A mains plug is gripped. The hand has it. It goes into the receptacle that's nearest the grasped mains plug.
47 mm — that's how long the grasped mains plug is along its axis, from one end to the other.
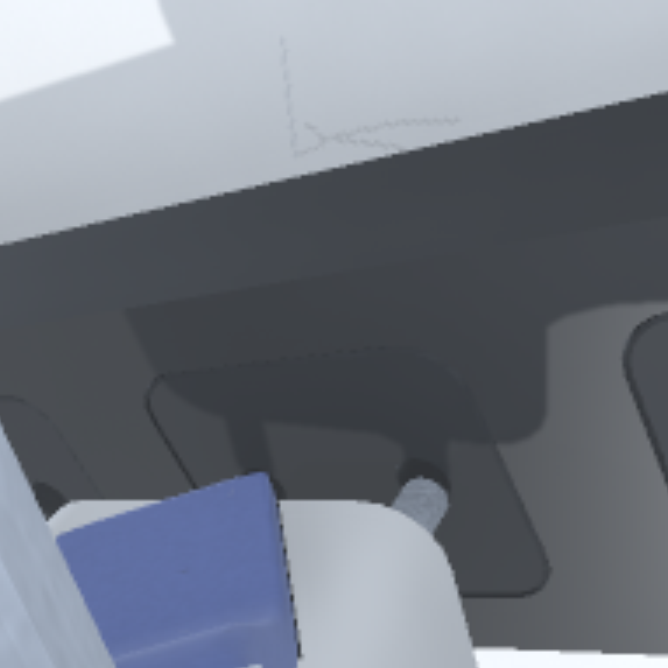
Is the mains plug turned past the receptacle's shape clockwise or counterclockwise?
clockwise
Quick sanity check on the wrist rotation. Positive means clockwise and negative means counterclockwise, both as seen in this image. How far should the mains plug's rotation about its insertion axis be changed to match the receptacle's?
-7°
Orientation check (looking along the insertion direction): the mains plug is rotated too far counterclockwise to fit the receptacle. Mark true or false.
False
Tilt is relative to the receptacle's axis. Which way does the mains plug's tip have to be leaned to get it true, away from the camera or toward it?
Toward
